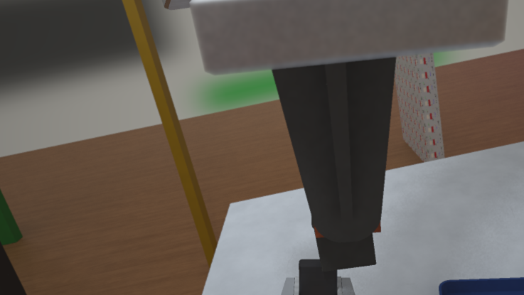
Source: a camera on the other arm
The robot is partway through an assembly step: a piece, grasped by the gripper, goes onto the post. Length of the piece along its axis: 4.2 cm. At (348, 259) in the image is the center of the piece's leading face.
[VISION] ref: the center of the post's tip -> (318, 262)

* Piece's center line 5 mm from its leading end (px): (346, 246)
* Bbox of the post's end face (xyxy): [298, 259, 337, 266]
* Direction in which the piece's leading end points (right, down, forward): [0.16, 0.92, 0.36]
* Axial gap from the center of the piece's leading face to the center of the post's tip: 1.7 mm
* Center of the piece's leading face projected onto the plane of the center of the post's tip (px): (348, 263)
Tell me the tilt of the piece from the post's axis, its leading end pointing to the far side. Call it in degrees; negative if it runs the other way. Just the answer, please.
5
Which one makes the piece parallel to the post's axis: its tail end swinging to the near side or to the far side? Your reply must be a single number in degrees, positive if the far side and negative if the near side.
5
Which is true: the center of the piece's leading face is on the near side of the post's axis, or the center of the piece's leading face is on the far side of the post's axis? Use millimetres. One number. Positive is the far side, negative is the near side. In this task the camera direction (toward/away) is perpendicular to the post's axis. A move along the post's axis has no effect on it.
0.0
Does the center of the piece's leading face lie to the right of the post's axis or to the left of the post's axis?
Right
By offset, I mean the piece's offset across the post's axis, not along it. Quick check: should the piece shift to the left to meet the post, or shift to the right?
It should shift to the left.
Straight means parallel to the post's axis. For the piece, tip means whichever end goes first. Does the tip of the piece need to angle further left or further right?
Further left
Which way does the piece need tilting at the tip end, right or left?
Left
